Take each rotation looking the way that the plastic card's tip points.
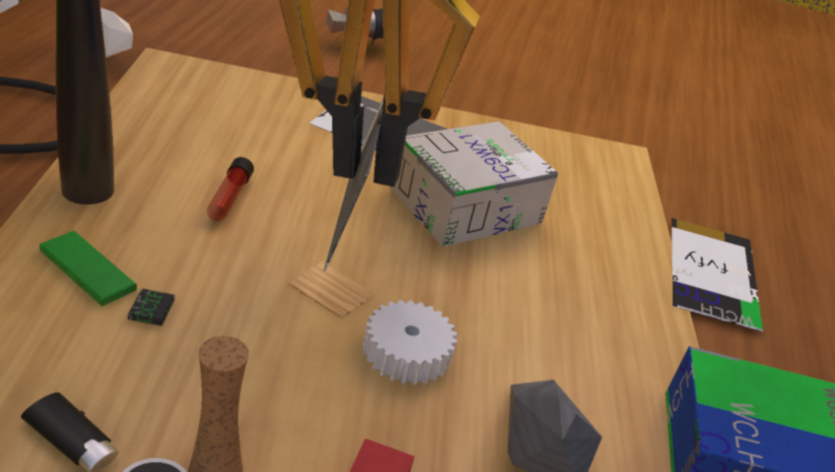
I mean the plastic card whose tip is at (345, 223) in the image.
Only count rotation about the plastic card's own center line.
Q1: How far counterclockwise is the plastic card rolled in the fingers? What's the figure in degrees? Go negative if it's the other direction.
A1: 17
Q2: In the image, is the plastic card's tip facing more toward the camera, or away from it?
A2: toward
